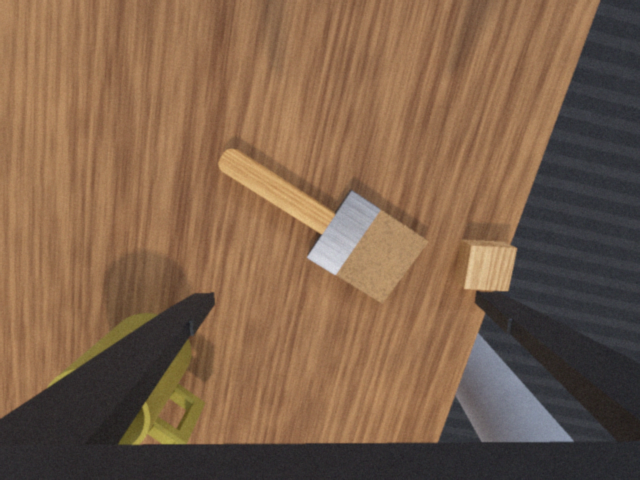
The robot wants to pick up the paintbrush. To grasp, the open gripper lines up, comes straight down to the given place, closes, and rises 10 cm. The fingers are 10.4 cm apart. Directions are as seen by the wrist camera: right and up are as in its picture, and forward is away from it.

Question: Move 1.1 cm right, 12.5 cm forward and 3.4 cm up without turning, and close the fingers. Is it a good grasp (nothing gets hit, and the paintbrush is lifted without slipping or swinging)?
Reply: Yes.
